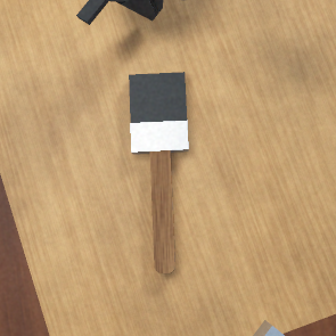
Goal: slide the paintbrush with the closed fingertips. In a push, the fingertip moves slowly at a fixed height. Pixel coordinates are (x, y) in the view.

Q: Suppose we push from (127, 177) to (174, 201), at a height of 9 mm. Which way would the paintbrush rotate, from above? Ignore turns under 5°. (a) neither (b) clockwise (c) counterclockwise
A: c
